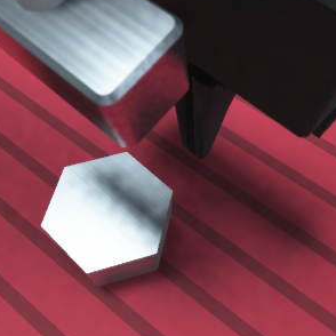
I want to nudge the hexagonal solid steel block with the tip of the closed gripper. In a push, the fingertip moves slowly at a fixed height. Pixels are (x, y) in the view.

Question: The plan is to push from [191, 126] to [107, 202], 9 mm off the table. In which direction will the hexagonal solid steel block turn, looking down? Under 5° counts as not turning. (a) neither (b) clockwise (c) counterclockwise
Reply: c
